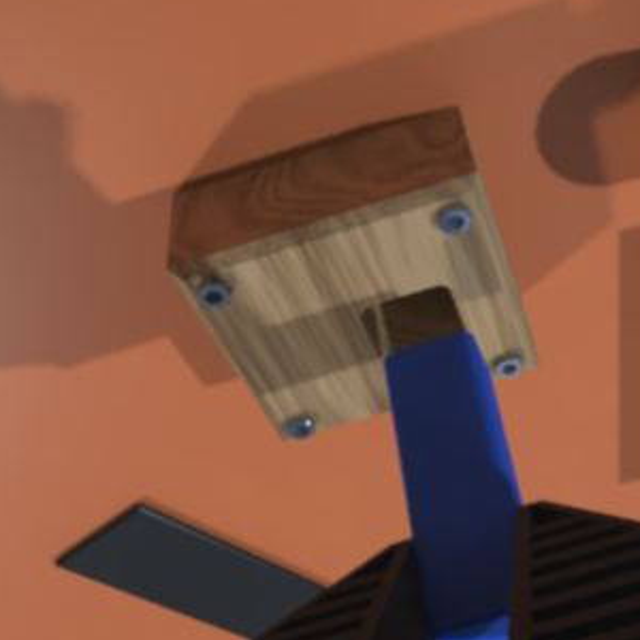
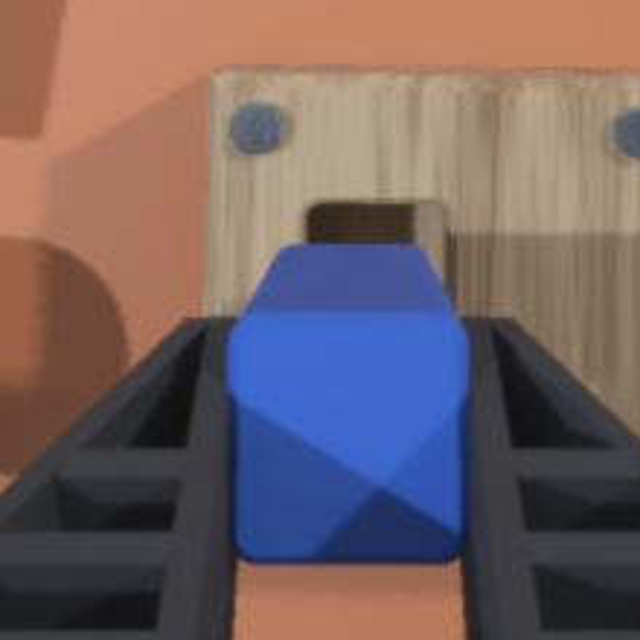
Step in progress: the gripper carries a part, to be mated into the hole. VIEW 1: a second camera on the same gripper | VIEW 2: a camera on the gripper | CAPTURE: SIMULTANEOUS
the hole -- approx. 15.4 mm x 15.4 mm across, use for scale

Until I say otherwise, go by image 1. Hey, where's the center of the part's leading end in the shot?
(437, 365)
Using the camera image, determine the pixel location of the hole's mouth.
(417, 328)
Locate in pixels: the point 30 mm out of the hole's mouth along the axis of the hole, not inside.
(441, 470)
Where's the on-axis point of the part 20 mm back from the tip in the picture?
(459, 472)
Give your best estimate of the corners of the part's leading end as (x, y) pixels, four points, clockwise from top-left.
(385, 355), (467, 329), (487, 376), (410, 399)
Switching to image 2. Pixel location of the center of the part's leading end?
(351, 324)
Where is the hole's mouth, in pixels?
(376, 278)
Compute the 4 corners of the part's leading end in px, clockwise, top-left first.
(280, 251), (421, 251), (423, 398), (279, 398)
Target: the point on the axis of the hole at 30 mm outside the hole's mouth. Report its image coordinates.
(383, 357)
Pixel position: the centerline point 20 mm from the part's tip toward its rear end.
(350, 363)
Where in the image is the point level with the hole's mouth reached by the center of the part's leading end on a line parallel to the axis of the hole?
(351, 297)
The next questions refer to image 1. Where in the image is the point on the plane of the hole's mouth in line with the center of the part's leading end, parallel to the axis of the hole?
(428, 316)
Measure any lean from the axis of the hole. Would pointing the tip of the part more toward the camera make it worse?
Yes
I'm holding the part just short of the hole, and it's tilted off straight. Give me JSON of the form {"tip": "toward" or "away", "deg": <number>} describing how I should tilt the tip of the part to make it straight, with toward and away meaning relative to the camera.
{"tip": "away", "deg": 5}
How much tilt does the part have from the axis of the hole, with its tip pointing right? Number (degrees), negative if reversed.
-1
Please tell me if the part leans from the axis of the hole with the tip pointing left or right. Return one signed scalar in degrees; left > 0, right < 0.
1
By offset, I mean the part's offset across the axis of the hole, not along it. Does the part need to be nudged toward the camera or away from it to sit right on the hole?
Away from it
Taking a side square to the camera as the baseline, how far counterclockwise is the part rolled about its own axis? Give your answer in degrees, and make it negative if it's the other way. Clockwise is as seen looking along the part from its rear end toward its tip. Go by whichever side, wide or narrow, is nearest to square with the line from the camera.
9
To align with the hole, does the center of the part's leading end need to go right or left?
left
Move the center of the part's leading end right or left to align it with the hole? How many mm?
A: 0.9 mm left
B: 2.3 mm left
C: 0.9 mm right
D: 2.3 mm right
B
